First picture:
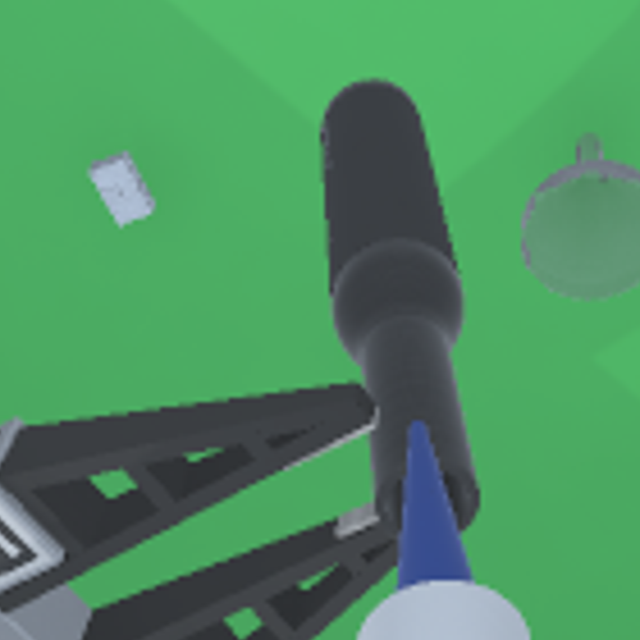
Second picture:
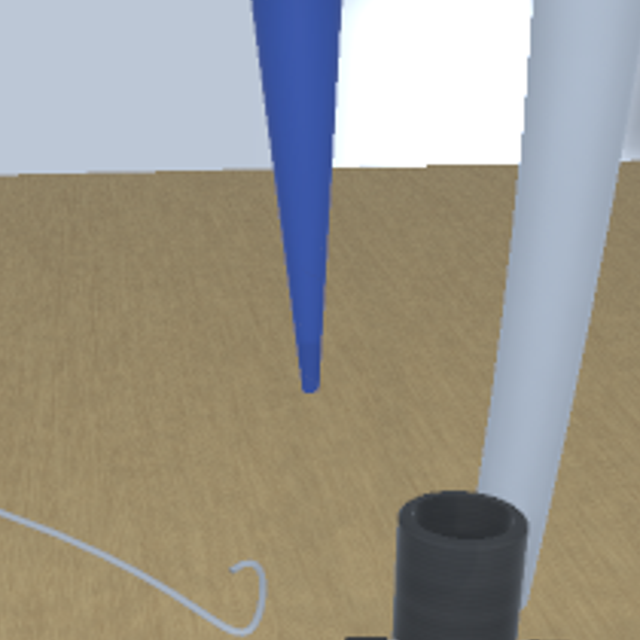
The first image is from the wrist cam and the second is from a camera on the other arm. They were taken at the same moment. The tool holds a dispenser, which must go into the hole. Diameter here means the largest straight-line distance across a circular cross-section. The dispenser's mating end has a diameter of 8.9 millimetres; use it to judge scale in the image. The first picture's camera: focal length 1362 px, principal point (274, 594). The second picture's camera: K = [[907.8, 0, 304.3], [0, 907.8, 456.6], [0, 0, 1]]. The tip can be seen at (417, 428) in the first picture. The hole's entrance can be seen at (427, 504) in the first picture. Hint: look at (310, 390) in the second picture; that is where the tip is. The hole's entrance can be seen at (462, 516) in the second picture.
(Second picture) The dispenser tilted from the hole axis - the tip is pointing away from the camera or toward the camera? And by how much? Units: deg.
0°
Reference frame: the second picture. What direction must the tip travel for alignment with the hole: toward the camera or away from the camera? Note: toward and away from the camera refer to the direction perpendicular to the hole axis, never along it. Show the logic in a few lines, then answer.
The second picture: tip at (310, 390), hole at (462, 516)
The first picture: tip at (417, 428), hole at (427, 504)
Let g be the gap along the axis, d the offset away from the second picture's camera, and s the offset to the right in the second picture
s ≈ -16.3 mm
In the second picture it looks 11.9 mm out along the axis: 0.9 g + 0.43 d + 0.04 s = 11.9
In the first picture it looks 0.2 mm across the axis (right is positive): 0.93 d + 0.36 s = 0.2
Solving: g = 10.8 mm, d = 6.5 mm
=> toward
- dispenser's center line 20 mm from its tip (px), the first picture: (428, 522)
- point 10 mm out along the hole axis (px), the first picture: (434, 549)
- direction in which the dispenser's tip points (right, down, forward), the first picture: [0.03, -0.58, 0.82]
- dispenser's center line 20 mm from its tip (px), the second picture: (303, 195)
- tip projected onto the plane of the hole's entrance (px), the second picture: (310, 483)
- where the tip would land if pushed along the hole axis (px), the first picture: (410, 382)
